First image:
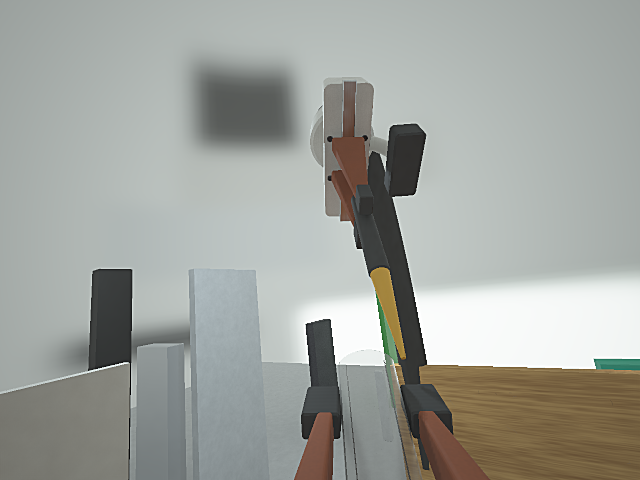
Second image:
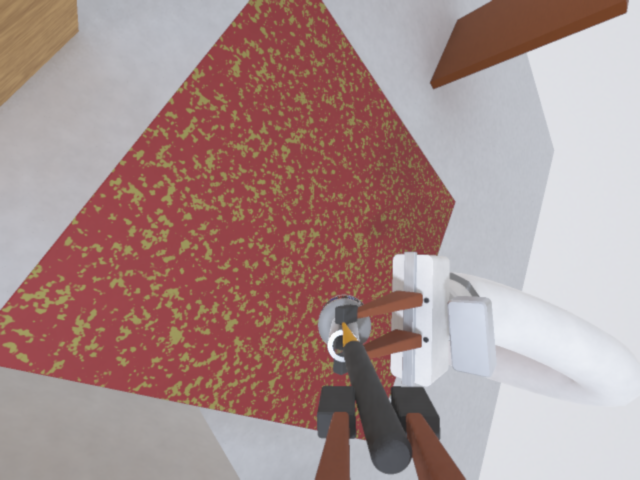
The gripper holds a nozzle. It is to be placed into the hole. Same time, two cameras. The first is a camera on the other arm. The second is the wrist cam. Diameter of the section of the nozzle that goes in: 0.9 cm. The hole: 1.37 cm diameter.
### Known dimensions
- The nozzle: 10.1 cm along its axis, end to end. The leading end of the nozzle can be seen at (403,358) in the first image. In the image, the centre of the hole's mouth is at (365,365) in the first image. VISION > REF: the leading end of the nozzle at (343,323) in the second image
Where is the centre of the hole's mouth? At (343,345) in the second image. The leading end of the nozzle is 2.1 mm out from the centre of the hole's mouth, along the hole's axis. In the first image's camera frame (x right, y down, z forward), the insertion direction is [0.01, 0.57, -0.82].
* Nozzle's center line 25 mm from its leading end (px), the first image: (387,299)
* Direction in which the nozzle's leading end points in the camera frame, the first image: [0.05, 0.67, -0.74]
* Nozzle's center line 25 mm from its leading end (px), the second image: (349,339)
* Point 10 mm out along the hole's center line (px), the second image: (343,352)
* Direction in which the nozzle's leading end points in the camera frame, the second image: [-0.03, -0.01, 1.00]
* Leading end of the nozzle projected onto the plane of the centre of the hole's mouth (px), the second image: (343,322)
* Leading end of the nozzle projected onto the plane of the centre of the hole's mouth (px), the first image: (405,363)
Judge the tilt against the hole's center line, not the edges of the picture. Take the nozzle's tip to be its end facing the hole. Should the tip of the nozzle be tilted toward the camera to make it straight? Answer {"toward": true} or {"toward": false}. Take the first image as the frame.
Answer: {"toward": true}
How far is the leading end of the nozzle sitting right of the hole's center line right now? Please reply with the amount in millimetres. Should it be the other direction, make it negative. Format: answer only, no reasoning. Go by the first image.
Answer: 13.4
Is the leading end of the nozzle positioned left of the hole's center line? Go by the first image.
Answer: No
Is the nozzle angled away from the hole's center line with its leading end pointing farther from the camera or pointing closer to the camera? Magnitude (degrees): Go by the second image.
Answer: 1.6° closer
